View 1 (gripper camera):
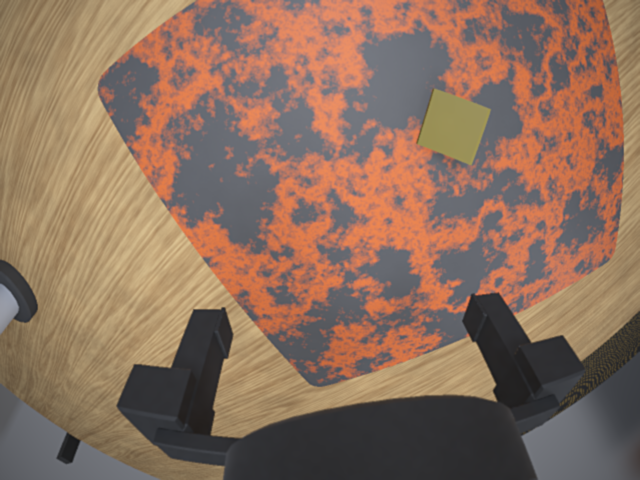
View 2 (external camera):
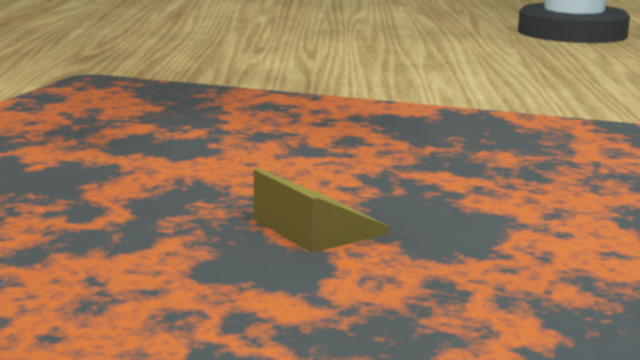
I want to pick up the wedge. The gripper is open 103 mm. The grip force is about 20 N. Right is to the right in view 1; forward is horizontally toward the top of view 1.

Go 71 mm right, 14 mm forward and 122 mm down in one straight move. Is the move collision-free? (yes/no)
no
